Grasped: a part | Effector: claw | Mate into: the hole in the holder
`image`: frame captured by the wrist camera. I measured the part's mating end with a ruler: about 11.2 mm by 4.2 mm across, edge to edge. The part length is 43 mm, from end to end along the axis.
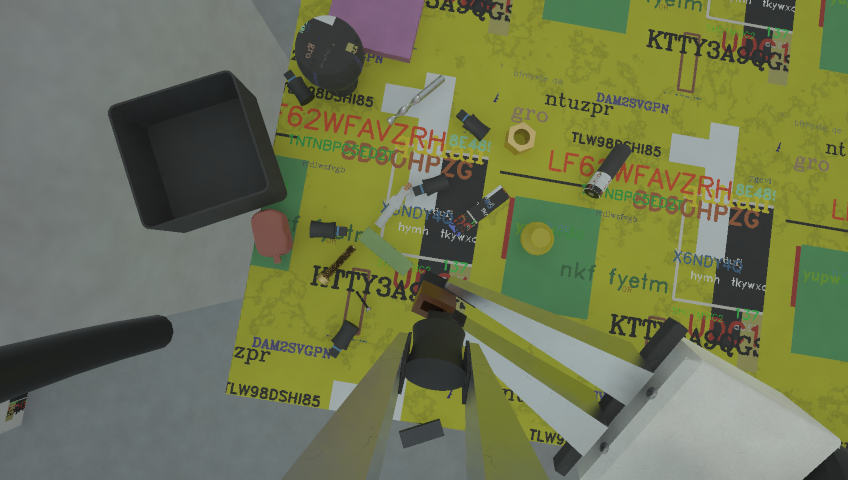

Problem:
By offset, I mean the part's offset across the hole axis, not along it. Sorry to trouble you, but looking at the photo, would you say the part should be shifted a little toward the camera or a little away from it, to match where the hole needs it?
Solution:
toward
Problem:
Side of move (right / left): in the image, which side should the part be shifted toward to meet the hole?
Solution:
Left
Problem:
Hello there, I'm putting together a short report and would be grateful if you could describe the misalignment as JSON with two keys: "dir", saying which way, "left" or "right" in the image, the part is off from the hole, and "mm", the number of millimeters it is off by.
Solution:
{"dir": "right", "mm": 3.5}
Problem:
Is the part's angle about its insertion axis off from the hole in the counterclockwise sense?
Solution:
Yes.
